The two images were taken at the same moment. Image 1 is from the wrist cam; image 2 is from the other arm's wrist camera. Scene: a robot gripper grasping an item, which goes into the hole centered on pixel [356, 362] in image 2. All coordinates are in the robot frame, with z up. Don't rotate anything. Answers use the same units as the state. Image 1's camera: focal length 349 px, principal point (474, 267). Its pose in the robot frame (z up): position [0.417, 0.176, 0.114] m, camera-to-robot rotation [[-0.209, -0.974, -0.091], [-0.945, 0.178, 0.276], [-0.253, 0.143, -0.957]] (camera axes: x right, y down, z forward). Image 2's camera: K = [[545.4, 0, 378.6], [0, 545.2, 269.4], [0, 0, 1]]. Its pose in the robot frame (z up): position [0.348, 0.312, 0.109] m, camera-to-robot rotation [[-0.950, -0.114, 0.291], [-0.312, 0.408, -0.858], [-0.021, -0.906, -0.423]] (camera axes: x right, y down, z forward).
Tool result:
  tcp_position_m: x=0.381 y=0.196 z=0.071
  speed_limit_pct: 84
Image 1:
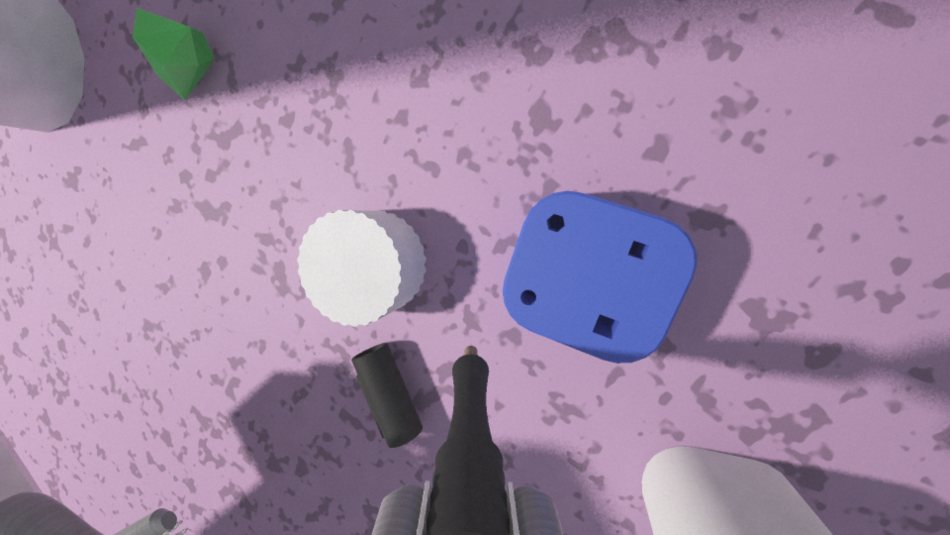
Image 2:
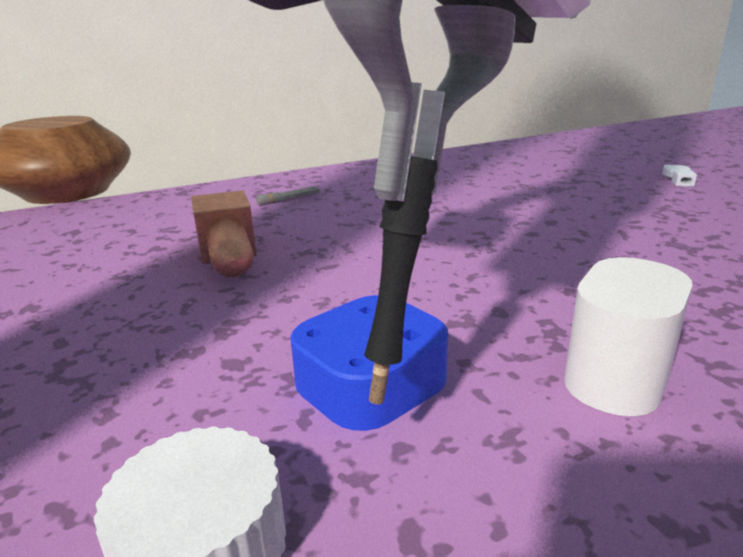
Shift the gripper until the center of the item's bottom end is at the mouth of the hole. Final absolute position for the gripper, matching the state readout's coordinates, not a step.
x=0.393 y=0.177 z=0.068
